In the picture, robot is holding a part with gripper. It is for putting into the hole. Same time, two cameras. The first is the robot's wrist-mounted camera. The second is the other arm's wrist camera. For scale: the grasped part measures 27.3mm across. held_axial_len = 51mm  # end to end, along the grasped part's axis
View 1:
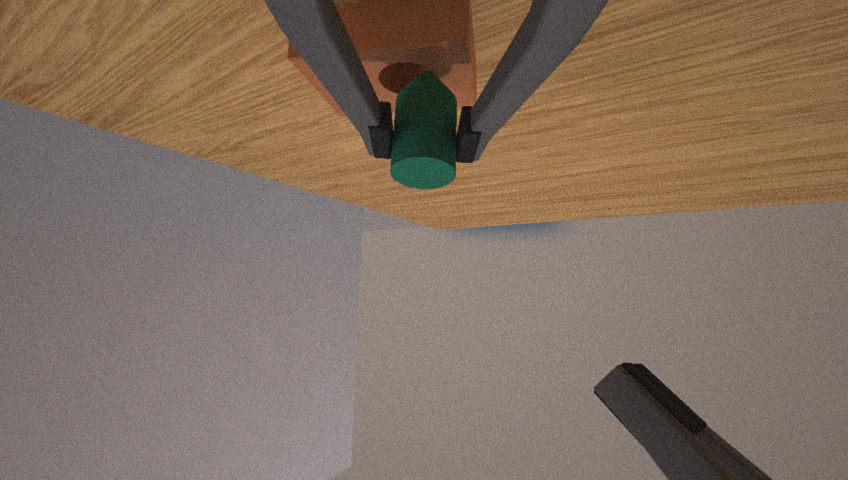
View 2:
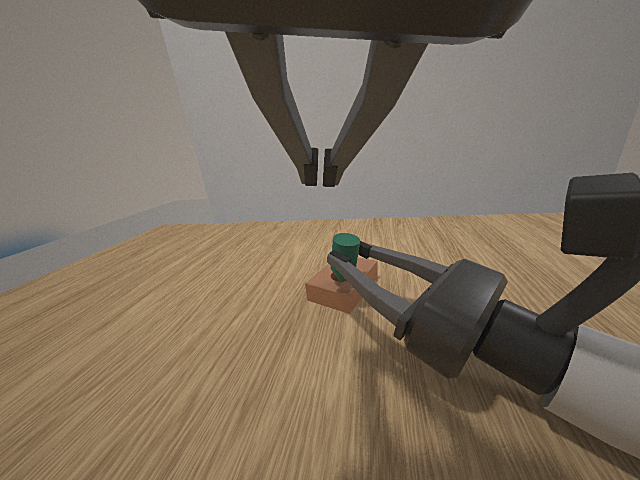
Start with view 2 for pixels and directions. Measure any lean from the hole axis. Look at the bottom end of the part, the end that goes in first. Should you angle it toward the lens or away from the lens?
toward

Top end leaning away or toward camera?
toward

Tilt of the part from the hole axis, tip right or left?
Left

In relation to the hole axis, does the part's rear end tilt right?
Yes

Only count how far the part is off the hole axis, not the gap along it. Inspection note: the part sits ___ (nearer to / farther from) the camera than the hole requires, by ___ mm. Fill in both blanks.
Nearer to, 11.7 mm

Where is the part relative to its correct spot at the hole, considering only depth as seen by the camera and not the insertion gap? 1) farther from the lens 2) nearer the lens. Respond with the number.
2
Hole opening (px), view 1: (407, 80)
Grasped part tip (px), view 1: (427, 74)
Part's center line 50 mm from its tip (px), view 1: (423, 171)
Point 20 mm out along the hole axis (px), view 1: (406, 119)
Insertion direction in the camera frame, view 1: [0.03, -0.99, 0.13]
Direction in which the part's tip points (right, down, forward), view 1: [0.04, -0.95, 0.32]
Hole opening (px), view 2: (342, 275)
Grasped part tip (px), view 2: (341, 279)
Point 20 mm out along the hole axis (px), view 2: (341, 259)
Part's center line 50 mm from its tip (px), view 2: (346, 240)
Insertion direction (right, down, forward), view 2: [0.10, 0.92, 0.38]
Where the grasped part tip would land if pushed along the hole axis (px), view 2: (341, 280)
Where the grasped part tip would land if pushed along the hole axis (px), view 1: (427, 72)
